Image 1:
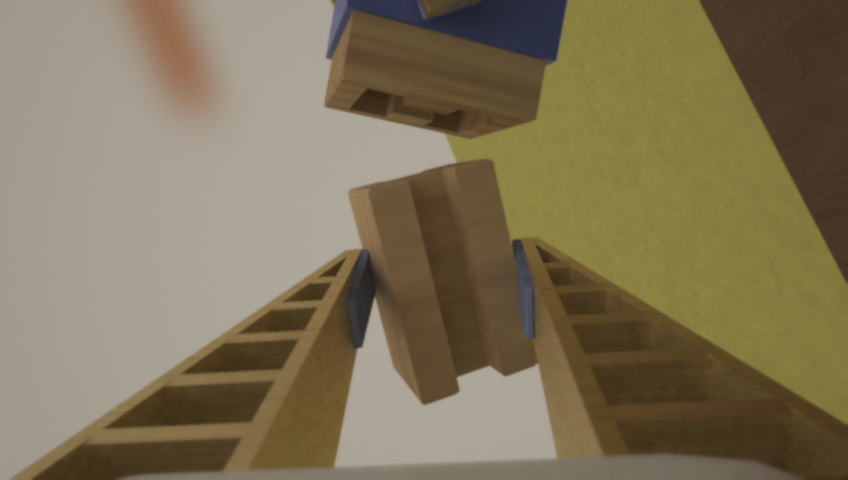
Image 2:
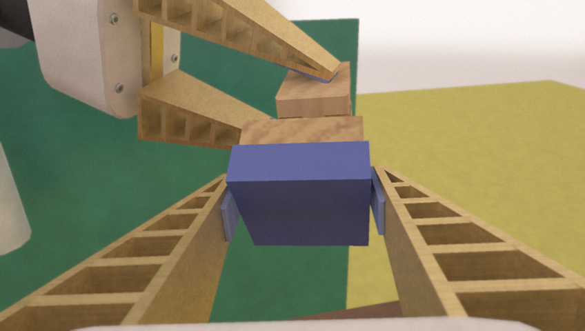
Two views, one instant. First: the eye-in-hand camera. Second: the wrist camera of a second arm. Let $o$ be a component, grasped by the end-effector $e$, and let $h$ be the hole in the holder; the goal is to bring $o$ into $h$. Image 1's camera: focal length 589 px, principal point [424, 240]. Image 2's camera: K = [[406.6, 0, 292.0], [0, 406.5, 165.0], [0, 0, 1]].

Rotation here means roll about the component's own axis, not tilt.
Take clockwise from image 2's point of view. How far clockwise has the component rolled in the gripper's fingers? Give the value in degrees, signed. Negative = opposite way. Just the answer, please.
-20
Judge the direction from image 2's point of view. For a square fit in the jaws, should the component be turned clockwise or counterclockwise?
Clockwise
